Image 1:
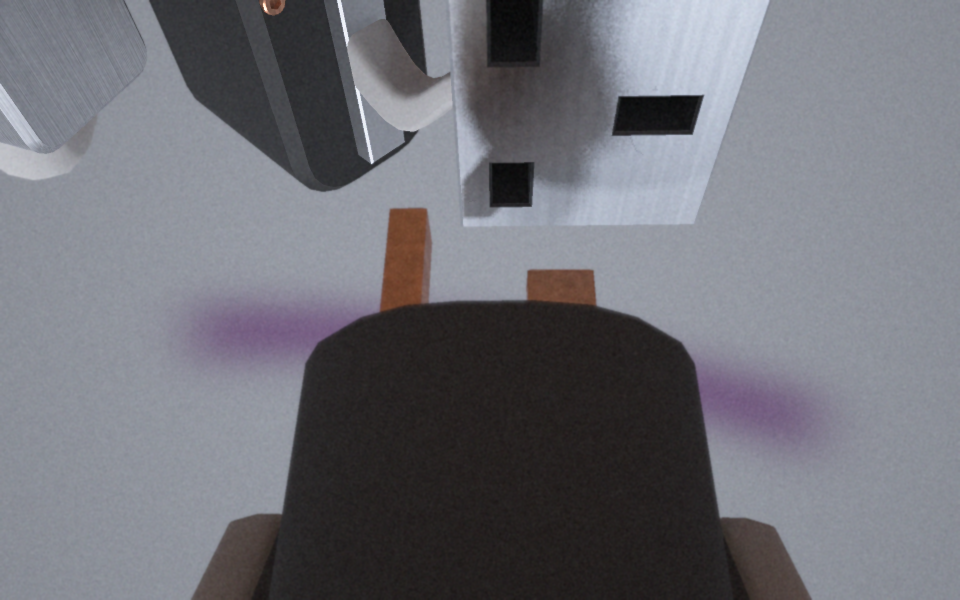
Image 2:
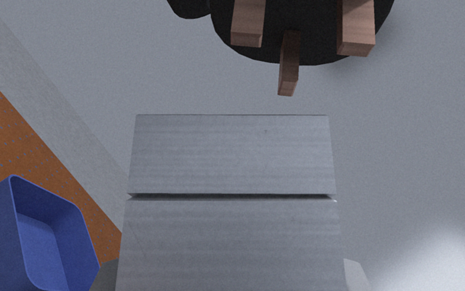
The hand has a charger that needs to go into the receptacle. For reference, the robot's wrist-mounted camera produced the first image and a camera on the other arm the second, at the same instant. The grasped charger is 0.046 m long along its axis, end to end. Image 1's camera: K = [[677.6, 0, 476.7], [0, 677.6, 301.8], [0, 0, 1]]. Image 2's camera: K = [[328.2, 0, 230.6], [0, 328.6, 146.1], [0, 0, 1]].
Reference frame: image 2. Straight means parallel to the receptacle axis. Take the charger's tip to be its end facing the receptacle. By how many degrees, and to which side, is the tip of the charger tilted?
6° to the left

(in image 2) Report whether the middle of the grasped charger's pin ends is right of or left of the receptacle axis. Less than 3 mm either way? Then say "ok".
right

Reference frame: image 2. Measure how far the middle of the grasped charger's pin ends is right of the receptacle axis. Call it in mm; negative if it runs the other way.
14.7

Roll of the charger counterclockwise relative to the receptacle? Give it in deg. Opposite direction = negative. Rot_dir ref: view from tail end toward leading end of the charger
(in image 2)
0

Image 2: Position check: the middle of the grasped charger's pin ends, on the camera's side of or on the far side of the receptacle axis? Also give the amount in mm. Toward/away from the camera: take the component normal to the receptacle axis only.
camera's side, 10.0 mm

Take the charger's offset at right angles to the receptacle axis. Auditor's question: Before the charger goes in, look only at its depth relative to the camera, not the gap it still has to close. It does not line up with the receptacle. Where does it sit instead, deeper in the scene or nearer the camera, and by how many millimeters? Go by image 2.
Nearer the camera, 10.0 mm

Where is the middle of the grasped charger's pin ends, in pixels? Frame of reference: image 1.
[498, 275]

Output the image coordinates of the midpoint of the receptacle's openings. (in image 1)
[592, 116]

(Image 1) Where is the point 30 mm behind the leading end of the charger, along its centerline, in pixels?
[498, 525]

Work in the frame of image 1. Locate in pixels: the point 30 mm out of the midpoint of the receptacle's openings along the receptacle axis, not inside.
[622, 326]

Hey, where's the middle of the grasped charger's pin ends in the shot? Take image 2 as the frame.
[292, 72]

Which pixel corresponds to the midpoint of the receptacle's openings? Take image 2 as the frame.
[232, 143]

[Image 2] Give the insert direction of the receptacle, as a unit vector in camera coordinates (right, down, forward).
[-0.01, 0.94, -0.35]

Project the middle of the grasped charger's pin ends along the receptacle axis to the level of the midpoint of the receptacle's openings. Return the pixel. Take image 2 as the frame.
[295, 124]

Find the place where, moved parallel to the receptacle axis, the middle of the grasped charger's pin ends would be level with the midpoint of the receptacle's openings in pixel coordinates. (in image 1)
[497, 200]

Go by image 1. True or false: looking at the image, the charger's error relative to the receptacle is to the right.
False

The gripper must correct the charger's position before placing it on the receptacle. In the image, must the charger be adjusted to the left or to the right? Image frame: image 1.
To the right
